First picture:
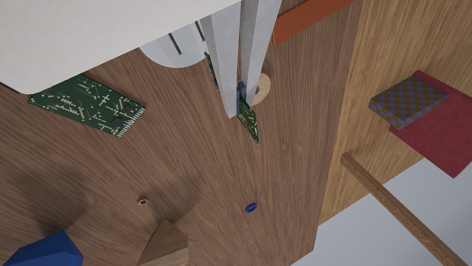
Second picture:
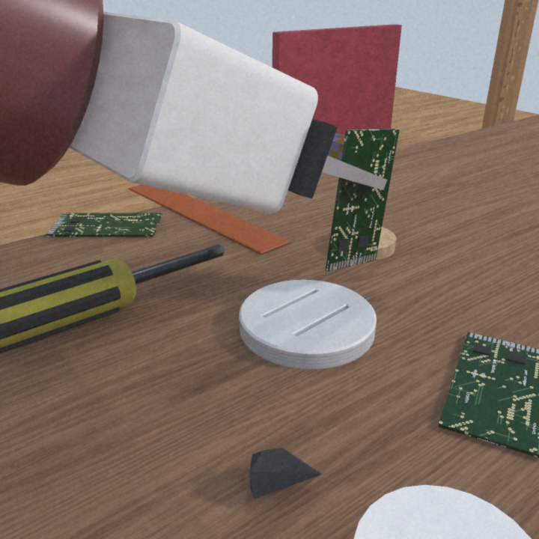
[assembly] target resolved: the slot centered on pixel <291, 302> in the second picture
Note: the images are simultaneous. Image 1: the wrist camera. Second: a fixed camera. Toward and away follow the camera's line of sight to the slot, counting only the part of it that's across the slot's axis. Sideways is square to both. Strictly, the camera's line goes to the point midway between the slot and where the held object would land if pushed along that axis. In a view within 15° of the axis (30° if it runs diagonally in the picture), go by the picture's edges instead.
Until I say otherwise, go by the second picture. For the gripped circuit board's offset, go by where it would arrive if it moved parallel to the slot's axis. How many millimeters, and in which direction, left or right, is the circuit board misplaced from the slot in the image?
28.3 mm, right
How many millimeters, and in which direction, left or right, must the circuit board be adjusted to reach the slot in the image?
28.3 mm, left
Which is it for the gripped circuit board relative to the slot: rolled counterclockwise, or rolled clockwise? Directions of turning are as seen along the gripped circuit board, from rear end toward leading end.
clockwise
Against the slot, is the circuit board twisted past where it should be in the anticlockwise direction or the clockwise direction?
clockwise
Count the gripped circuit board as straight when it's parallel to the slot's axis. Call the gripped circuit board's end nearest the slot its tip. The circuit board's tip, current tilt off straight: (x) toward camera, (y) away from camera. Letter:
x
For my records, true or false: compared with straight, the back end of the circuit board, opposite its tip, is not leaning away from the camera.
False
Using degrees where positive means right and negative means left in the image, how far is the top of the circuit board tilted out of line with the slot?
5°
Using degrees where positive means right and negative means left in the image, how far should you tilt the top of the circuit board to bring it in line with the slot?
-5°
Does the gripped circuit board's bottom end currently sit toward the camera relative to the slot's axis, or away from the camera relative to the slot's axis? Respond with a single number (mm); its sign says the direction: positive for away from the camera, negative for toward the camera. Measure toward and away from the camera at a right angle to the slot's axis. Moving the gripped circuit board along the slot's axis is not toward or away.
22.7
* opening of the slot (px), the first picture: (195, 18)
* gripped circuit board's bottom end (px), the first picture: (210, 70)
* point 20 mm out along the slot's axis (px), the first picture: (205, 29)
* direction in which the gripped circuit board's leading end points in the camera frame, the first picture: [-0.50, -0.70, 0.52]
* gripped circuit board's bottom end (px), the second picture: (351, 265)
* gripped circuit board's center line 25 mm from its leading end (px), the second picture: (359, 217)
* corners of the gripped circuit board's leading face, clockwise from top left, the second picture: (325, 270), (373, 259), (375, 260), (327, 272)
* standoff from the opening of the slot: 10.1 mm
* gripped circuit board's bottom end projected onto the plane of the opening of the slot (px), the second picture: (349, 283)
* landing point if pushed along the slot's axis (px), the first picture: (205, 64)
